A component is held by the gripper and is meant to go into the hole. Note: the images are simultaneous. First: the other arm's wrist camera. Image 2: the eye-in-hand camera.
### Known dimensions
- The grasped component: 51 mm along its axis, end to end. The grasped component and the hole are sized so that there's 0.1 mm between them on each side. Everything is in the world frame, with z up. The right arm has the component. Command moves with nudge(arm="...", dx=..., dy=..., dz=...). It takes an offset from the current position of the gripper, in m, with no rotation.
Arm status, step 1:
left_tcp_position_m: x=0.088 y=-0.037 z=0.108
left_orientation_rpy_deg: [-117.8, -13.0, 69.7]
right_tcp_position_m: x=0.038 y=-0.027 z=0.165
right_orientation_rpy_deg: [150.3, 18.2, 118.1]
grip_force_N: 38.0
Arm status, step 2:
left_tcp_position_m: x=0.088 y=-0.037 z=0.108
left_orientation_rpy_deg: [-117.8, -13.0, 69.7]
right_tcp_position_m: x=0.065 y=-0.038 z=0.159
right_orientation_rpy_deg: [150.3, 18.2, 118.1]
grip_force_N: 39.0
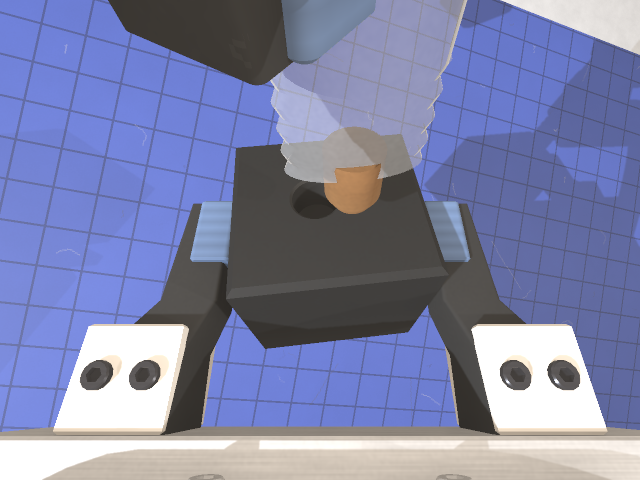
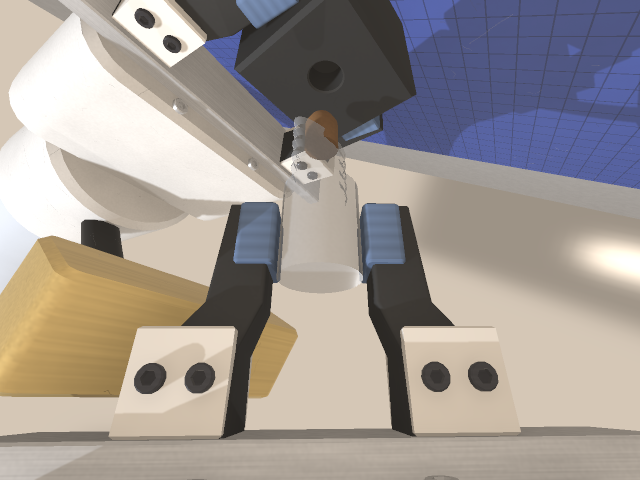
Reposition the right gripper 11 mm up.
nudge(arm="right", dx=0.000, dy=0.000, dz=0.011)
